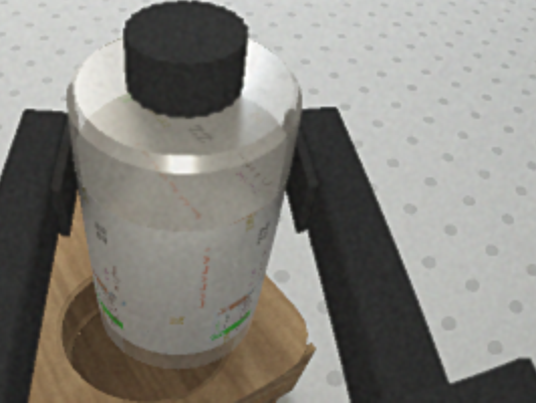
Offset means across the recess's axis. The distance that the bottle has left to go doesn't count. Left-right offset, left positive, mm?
-10.0 mm
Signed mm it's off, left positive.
-10.0 mm
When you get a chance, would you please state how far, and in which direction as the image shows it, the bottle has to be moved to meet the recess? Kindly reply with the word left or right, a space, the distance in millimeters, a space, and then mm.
left 10.0 mm
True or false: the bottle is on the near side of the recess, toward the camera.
False
